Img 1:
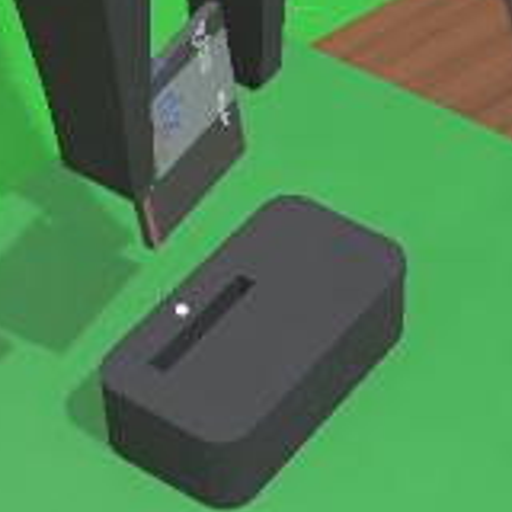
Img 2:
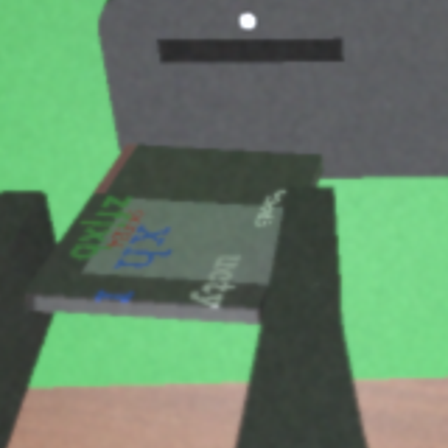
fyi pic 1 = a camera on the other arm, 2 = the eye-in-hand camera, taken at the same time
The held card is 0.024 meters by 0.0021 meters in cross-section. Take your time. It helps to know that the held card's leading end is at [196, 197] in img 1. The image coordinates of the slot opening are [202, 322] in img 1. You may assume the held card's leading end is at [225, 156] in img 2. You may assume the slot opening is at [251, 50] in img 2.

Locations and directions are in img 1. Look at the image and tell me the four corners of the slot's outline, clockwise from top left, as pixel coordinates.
[147, 363], [239, 274], [256, 282], [164, 373]
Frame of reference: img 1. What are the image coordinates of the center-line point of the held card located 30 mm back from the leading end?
[166, 62]
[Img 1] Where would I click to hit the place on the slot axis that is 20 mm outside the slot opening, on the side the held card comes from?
[196, 237]
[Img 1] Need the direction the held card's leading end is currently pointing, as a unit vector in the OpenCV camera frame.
[0.05, 0.55, 0.83]
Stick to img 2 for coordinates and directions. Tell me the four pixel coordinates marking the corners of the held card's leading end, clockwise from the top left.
[127, 143], [323, 154], [324, 169], [129, 158]
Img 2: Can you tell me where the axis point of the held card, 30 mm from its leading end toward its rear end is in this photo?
[147, 298]
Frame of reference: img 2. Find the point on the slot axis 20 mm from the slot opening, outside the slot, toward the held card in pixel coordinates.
[234, 117]
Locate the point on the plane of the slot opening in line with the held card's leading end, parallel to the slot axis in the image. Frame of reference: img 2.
[251, 54]
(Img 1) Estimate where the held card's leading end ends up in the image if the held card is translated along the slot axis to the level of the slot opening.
[205, 323]
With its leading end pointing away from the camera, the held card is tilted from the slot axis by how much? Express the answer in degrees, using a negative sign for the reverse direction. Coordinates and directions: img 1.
6
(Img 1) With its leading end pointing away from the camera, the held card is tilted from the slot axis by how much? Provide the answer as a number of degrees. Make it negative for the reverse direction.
6
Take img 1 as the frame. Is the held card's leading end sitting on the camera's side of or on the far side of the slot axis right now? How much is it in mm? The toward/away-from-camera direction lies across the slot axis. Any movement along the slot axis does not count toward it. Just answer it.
Camera's side, 0.4 mm
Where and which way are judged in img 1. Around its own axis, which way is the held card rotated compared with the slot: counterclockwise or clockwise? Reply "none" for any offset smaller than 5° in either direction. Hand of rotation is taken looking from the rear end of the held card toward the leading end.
none
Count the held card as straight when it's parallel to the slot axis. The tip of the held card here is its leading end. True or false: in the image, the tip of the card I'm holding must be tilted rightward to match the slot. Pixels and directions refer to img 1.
False
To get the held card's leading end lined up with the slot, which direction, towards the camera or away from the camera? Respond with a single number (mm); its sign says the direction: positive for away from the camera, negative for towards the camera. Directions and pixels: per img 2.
-0.5
